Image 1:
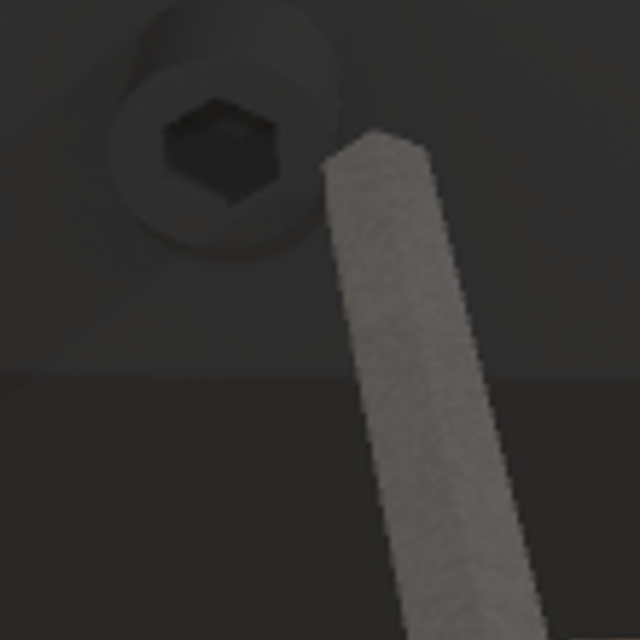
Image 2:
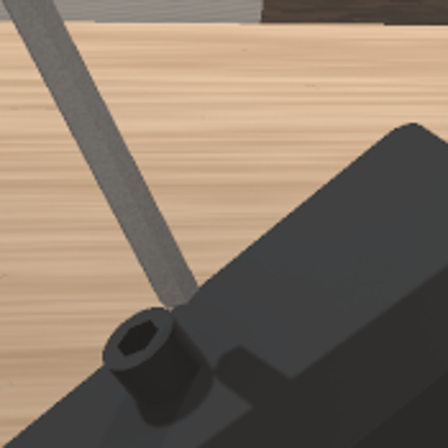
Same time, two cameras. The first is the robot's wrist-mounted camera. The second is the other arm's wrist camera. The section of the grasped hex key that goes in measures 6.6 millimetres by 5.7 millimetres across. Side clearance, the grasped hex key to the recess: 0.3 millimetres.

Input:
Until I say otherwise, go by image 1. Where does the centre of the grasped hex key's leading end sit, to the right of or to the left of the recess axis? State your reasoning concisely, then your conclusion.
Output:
Tip at (375, 176), recess at (220, 153)
Gap along the axis ≈ 1.6 mm
Pushed straight in, it lands at (377, 161)
Its miss has a component of 155.9 px to the right
Scale that way ≈ 17.77 px/mm
Offset = 155.9 / 17.77 = 8.8 mm
So: right
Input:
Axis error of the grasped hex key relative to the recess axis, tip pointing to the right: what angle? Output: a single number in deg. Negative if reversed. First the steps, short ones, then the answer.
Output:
Tip at (375, 176)
30 mm back along its center line: (445, 498)
If it were straight, that would be at (337, 509)
The difference has a component of 105.8 px to the right
At about 20.91 px/mm, that's 105.8 / 20.91 = 5.1 mm
Its back end leans asin(5.1 / 30) = 10° that way, so its tip points to the left
So: -10
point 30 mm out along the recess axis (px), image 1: (154, 481)
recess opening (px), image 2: (137, 338)
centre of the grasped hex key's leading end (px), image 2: (180, 296)
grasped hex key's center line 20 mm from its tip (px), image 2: (124, 187)
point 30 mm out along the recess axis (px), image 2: (20, 197)
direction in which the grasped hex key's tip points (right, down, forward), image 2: [0.46, 0.78, 0.43]
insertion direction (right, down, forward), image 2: [0.60, 0.68, 0.43]
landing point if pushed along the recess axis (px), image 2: (186, 303)
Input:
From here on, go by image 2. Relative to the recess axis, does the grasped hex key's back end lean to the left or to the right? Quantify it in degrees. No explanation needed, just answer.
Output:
right, 10 degrees
